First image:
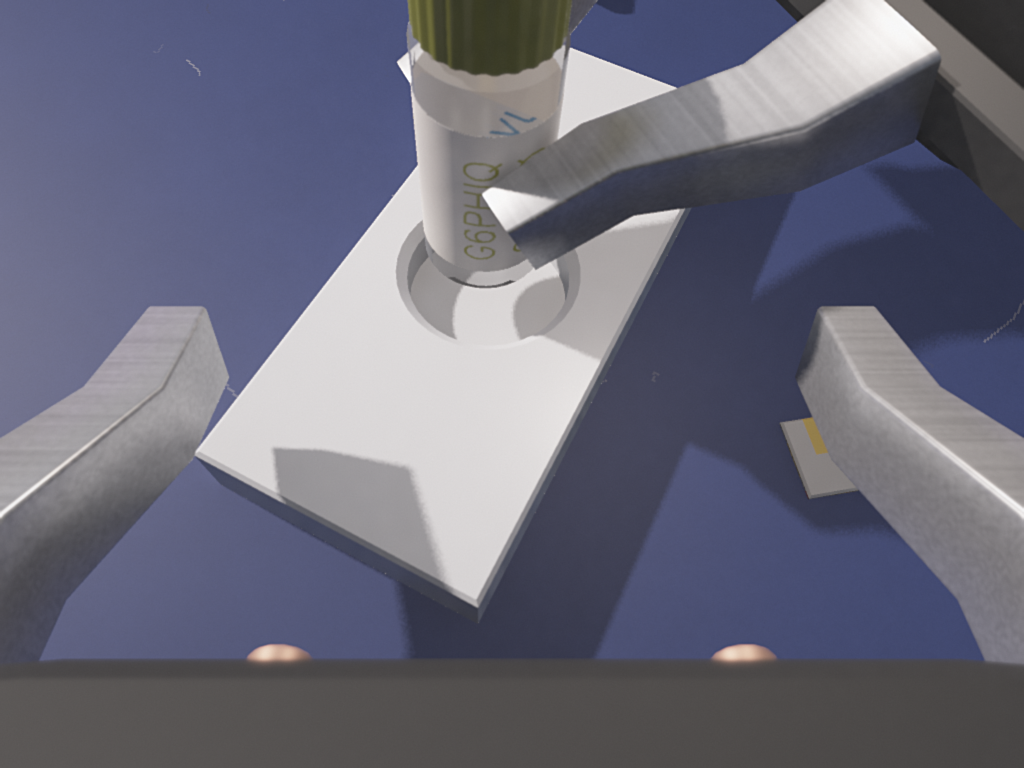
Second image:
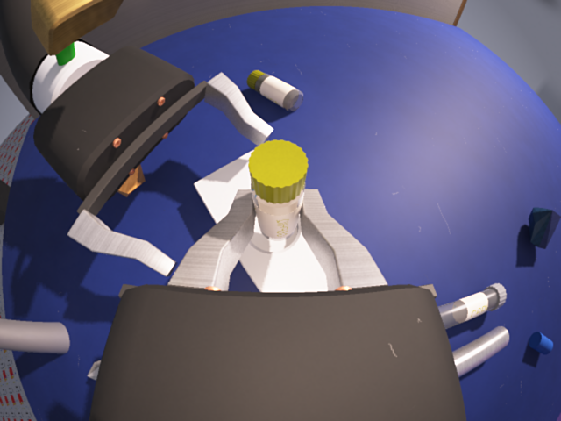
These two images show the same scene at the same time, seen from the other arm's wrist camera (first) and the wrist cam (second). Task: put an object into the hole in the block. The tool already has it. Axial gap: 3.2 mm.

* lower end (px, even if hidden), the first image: (484, 246)
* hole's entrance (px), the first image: (488, 269)
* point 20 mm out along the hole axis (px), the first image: (490, 198)
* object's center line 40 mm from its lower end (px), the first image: (488, 70)
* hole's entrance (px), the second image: (272, 225)
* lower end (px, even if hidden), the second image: (277, 224)
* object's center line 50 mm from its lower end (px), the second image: (278, 177)
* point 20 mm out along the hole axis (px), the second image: (271, 211)
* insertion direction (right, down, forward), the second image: [-0.01, 0.41, 0.91]
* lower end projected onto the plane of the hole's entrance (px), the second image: (277, 226)
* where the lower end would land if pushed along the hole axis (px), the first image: (484, 256)
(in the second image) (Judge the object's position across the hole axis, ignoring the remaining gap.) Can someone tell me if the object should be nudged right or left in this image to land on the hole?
It should be nudged left.
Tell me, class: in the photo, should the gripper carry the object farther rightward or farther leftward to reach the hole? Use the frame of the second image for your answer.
It should carry it farther leftward.
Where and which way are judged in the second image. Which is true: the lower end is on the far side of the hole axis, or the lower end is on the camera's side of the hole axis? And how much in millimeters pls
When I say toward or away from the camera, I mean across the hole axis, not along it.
camera's side, 1 mm
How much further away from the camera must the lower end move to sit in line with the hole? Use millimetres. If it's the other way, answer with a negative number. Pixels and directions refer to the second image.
1
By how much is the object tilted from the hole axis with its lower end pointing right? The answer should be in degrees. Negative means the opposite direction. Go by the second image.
0
